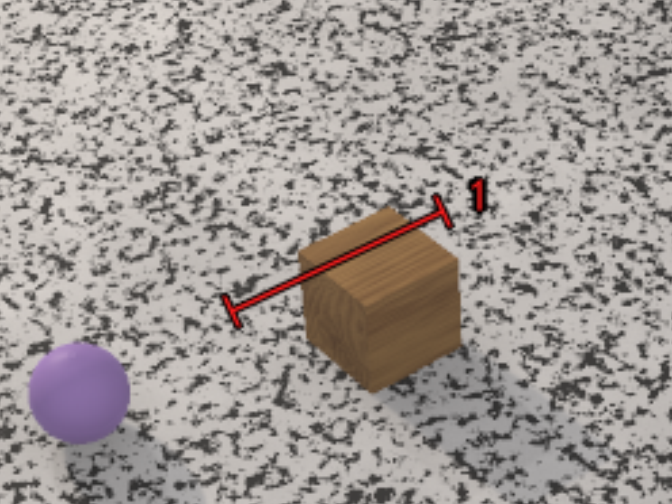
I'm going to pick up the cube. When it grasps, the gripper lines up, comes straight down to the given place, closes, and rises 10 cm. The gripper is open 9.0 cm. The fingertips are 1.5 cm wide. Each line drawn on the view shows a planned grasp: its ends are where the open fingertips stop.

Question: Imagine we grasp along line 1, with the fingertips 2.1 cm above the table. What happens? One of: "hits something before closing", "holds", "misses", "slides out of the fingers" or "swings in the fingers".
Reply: holds
